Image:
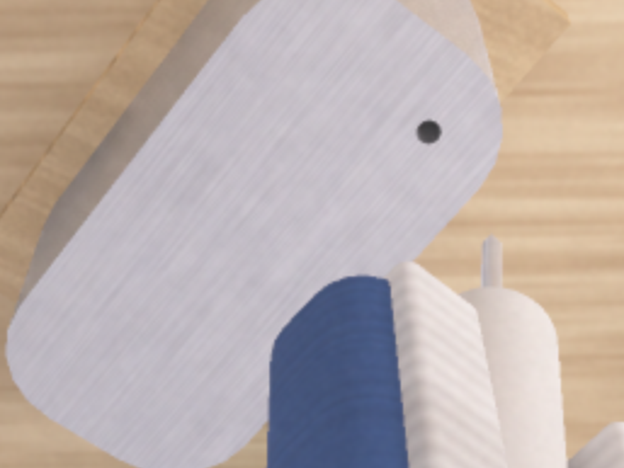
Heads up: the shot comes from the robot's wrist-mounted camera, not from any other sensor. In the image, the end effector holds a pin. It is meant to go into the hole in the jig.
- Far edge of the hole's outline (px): (430, 143)
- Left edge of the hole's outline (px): (416, 134)
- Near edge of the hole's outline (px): (426, 120)
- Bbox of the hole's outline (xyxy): [416, 120, 441, 143]
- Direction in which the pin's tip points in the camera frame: [0.10, -0.45, 0.89]
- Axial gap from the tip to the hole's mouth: 19.0 mm
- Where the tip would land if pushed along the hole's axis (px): (474, 152)
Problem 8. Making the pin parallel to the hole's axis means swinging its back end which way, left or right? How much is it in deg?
5° right
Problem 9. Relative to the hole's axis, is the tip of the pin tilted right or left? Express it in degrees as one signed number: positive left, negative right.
-5
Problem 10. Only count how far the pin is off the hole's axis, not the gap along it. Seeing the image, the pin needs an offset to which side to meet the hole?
The left
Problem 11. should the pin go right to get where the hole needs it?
no
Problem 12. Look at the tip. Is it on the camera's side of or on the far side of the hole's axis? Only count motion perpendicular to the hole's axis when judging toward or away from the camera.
Far side
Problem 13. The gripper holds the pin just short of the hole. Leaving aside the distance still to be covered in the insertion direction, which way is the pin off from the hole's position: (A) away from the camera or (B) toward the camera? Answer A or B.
A
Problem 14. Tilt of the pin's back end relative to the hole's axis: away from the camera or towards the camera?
Towards
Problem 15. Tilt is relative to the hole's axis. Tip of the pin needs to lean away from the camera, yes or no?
No
